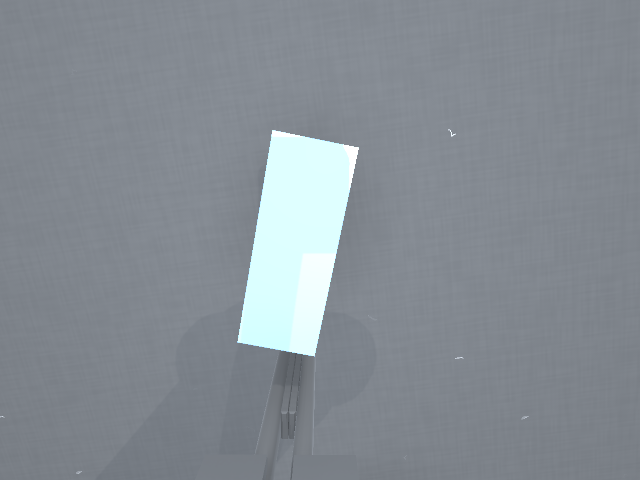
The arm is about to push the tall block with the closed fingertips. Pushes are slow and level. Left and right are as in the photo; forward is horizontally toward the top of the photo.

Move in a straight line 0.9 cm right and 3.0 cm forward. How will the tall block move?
It slides, and turns counterclockwise by about 10° (seen from above).

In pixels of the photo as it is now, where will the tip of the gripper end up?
(317, 291)

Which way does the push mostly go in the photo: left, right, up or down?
up

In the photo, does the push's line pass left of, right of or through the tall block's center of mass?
Right of it

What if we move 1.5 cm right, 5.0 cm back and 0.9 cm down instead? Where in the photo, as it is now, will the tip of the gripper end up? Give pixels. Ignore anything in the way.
(330, 447)

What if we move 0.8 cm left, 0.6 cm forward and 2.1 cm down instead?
(283, 325)

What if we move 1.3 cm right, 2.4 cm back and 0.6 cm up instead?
(326, 421)

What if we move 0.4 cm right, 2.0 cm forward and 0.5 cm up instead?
(304, 319)

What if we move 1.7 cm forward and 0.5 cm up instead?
(295, 327)
